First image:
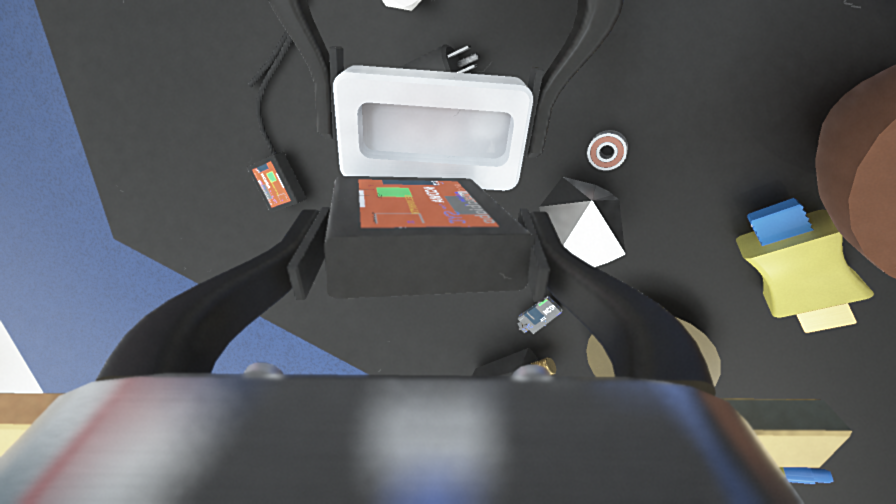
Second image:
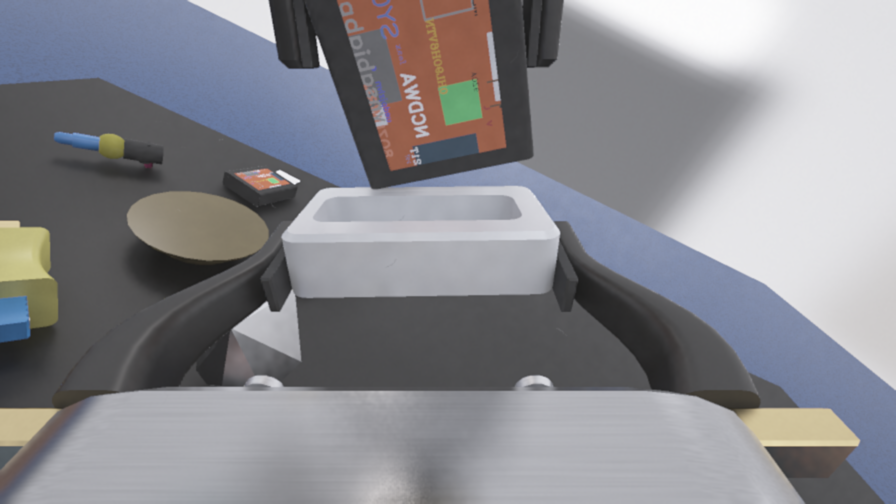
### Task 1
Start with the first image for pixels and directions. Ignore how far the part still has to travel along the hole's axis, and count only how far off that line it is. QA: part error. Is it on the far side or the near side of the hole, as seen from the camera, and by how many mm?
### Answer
Far side, 22.0 mm
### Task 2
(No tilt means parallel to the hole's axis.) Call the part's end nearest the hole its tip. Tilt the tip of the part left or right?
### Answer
Right
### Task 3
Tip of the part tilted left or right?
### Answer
Left
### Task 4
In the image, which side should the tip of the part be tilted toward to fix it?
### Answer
Right
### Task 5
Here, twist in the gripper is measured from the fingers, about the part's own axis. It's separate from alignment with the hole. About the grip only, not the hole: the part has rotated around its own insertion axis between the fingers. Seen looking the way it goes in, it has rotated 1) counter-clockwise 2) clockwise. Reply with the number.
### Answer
2
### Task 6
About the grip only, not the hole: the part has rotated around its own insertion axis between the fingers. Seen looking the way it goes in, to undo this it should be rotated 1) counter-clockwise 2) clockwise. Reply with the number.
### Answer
1
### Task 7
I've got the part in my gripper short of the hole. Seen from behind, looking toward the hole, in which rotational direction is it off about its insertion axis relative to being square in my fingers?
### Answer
Clockwise
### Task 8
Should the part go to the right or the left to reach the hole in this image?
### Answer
The right
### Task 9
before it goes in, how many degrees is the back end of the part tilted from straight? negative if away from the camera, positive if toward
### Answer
+11°
